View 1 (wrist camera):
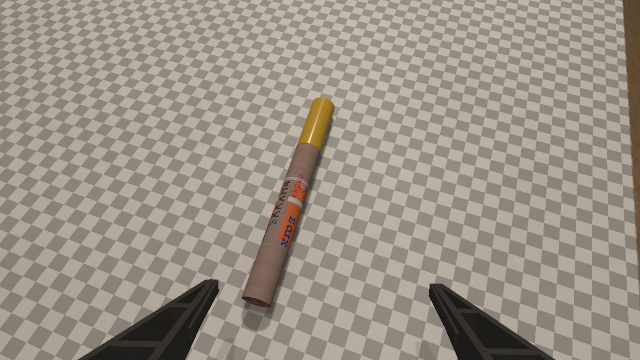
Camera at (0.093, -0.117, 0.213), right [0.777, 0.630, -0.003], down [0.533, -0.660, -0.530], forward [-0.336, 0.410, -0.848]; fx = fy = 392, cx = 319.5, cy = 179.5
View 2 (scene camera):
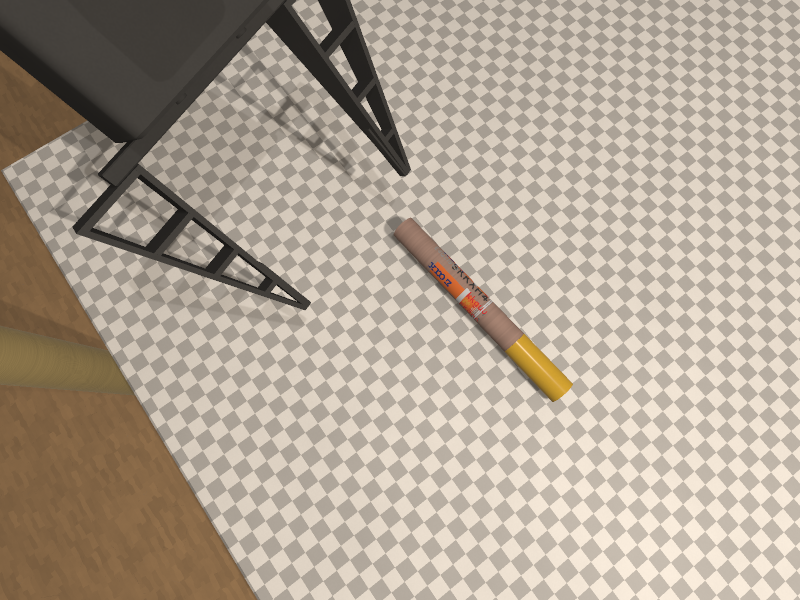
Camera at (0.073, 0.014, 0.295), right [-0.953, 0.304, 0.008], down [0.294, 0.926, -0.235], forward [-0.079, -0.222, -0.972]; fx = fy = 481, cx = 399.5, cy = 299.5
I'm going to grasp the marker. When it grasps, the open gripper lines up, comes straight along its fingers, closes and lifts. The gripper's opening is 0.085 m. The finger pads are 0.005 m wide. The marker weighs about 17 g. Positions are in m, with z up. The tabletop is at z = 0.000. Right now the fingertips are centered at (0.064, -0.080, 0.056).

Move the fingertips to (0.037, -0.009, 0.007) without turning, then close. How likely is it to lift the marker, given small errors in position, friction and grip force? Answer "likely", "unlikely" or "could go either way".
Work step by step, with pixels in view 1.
Open fingertips: (290, 192) and (430, 194)
Their height above the table: 0.007 m
Way in: a finger hits the marker at (286, 203).
Answer: unlikely

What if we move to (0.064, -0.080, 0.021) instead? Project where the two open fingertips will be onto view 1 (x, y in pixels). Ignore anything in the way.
(234, 307) and (412, 310)

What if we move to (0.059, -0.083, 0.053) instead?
(206, 285) and (412, 289)

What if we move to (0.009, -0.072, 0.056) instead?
(148, 197) and (332, 199)

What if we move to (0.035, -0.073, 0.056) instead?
(183, 231) and (377, 234)

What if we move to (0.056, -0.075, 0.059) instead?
(212, 261) and (420, 265)

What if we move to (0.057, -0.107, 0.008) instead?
(190, 348) and (364, 351)

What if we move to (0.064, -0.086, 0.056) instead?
(207, 297) and (420, 301)
